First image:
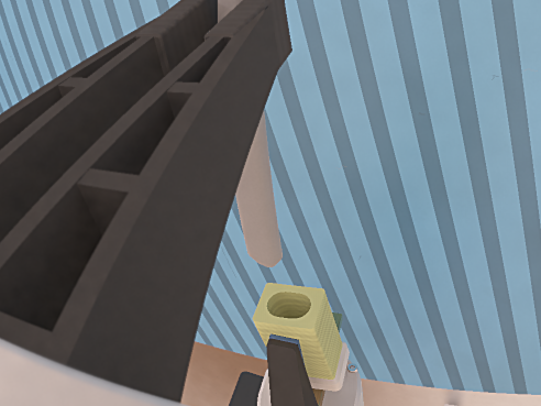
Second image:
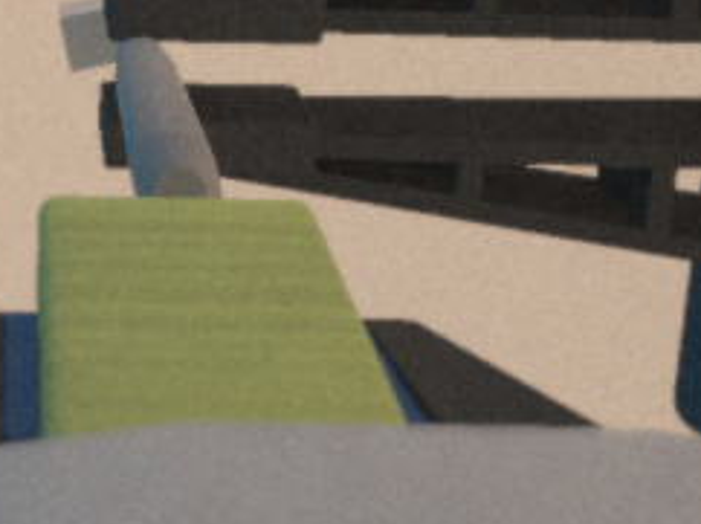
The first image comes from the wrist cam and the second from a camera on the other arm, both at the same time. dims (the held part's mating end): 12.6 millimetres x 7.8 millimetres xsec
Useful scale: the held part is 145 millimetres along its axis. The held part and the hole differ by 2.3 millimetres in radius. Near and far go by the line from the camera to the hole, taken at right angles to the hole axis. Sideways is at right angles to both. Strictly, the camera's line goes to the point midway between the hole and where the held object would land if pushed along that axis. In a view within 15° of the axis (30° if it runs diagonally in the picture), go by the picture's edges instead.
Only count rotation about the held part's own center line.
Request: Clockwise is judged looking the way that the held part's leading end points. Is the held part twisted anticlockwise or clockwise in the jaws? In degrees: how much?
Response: clockwise, 14 degrees

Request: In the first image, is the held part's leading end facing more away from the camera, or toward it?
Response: away

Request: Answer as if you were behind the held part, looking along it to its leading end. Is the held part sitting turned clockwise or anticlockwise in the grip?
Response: clockwise
